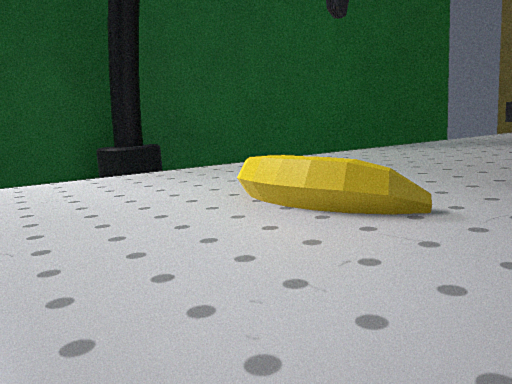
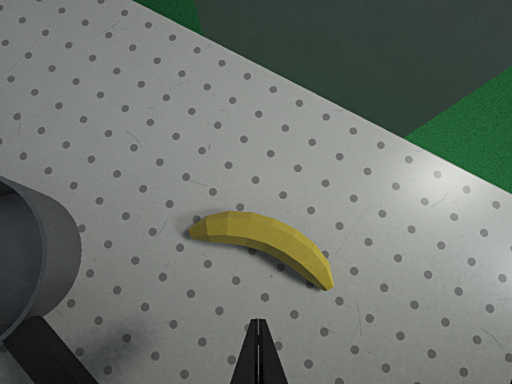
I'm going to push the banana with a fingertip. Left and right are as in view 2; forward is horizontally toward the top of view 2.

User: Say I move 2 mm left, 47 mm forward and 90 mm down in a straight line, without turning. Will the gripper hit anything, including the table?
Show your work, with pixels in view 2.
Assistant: Path of the gripper's tip: [258, 330] to [255, 238]
Height above the table: 109 mm to 19 mm
After 94 mm, a finger hits the banana at [259, 241].
Answer: Yes
